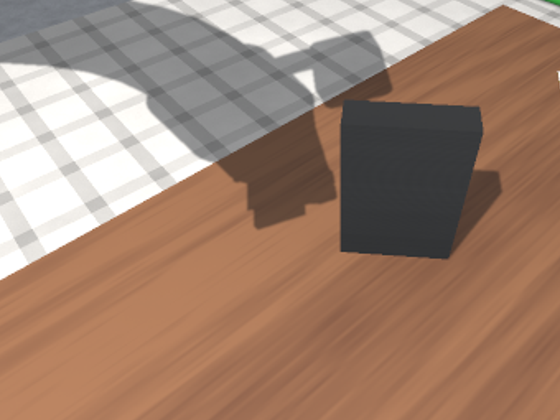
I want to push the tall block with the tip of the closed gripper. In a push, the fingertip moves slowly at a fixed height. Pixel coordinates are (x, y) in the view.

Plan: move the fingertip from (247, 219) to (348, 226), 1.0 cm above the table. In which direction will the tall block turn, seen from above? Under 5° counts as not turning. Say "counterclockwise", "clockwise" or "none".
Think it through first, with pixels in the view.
In the view, it goes mostly right.
The center of mass is at (401, 187). Projected to the push's height, it's at (396, 229).
The push's line passes through the center of mass.
Pushing right, through the center of mass, slides it with almost no turn.
Answer: none
